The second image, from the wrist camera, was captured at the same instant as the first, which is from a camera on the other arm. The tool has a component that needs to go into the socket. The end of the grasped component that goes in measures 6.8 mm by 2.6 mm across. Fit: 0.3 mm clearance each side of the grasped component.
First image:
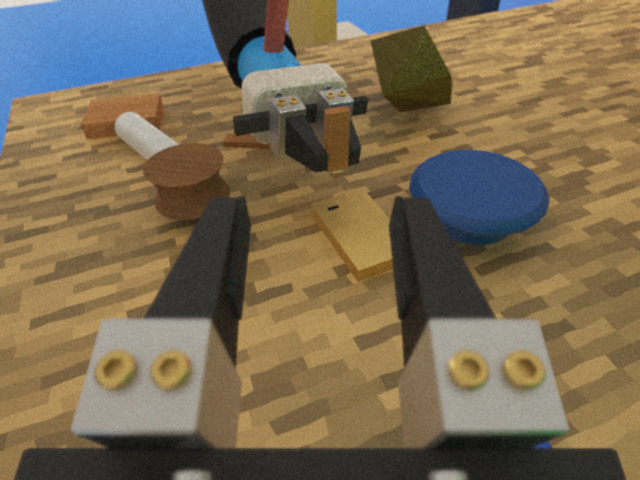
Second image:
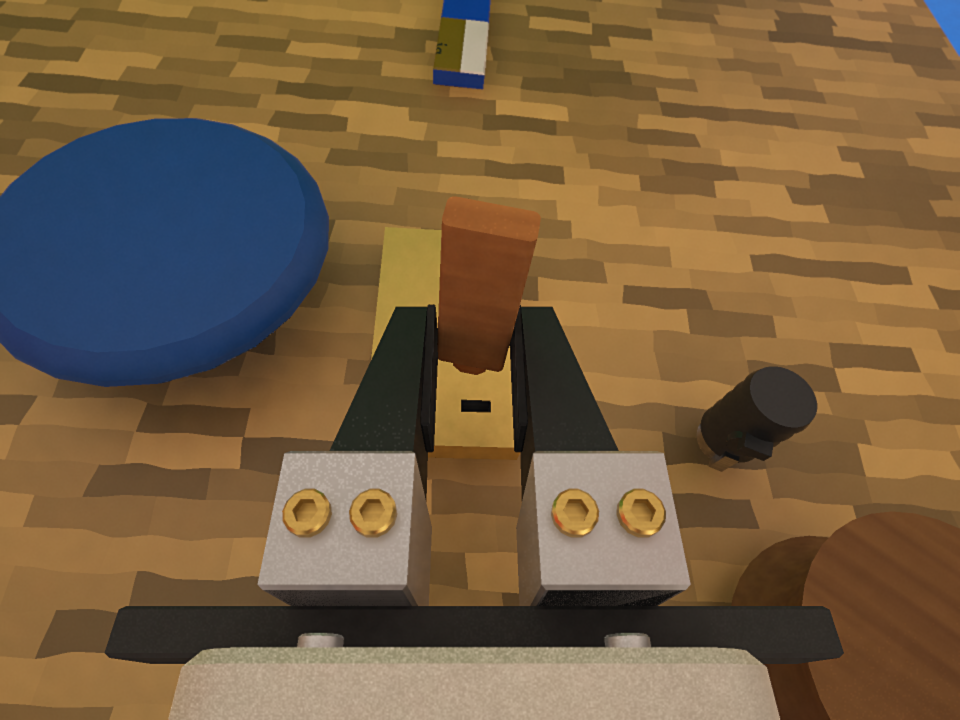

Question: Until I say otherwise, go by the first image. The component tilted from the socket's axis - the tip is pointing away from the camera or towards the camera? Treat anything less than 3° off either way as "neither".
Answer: neither
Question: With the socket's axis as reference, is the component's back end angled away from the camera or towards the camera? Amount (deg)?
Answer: 1° towards
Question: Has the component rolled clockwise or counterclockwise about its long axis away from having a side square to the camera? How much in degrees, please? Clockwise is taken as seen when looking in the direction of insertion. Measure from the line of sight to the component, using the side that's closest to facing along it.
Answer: Unclear from this view: somewhere between 3° clockwise and 32° counterclockwise. I'd look again from closer, or from another side.
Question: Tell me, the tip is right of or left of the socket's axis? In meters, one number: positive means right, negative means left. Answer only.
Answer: 0.0023
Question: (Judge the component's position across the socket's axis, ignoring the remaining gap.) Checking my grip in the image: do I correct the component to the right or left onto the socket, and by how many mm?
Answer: Left, 2.3 mm
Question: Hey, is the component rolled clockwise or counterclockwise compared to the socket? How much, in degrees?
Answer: 10° clockwise
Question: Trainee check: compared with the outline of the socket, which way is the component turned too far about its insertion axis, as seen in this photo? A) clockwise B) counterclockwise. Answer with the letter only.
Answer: A
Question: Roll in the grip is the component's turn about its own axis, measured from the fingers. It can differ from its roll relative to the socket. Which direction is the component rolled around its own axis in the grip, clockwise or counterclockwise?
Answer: Clockwise
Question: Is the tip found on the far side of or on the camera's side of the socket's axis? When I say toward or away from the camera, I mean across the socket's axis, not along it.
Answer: Far side
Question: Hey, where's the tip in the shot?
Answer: (336, 177)
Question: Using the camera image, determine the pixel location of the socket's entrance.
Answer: (333, 207)
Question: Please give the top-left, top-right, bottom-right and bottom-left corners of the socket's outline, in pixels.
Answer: (326, 208), (337, 204), (339, 207), (329, 210)
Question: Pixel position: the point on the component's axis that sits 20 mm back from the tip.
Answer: (336, 149)
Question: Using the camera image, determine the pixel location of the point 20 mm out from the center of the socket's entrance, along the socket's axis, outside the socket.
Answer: (332, 182)
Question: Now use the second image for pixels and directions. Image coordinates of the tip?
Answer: (469, 370)
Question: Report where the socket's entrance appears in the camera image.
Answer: (475, 406)
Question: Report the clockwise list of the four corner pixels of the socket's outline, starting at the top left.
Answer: (460, 399), (490, 400), (490, 412), (460, 411)
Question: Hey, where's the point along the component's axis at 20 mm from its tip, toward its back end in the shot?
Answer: (477, 317)
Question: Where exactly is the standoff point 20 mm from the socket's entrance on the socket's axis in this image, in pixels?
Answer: (483, 369)
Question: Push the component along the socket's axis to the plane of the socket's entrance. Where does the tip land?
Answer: (463, 410)
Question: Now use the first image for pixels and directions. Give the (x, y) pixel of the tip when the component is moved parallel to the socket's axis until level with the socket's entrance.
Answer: (336, 205)
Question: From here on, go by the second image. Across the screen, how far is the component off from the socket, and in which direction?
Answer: 2.9 mm to the left
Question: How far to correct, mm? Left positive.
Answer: -2.9 mm
